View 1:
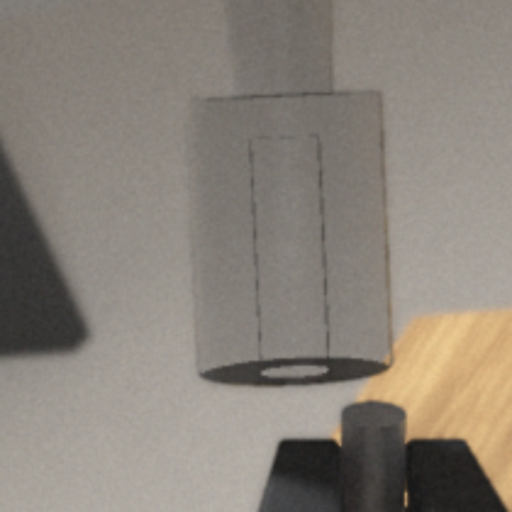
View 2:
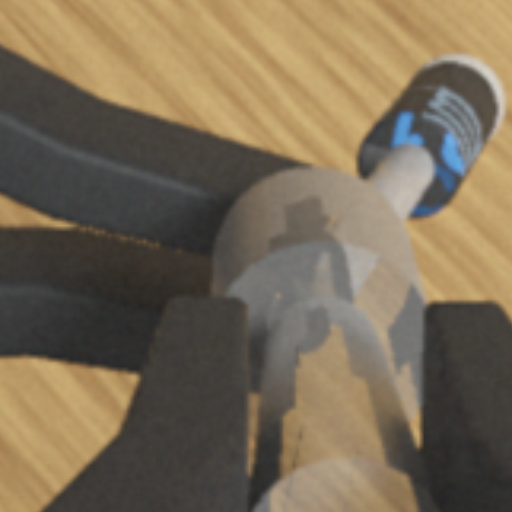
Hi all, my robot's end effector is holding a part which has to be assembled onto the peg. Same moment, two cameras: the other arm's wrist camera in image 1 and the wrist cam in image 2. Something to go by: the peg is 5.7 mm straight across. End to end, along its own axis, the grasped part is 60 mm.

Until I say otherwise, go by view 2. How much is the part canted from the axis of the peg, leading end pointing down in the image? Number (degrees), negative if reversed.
0

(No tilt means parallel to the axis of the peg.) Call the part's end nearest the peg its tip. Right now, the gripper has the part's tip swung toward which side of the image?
Left

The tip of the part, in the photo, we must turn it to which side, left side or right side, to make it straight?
right

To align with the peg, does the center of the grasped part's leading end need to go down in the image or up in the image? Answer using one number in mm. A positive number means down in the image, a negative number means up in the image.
6.3
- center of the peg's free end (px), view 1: [373, 413]
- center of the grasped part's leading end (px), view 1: [295, 371]
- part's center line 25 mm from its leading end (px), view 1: [281, 73]
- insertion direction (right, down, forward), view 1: [0.00, 0.96, 0.29]
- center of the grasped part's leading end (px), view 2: [312, 263]
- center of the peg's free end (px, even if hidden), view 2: [298, 322]
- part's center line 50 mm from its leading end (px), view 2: [339, 493]
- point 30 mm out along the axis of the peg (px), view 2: [211, 444]
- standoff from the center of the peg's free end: 3.6 mm
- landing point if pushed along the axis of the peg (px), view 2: [321, 252]
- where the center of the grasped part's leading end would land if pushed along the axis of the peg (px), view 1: [295, 410]
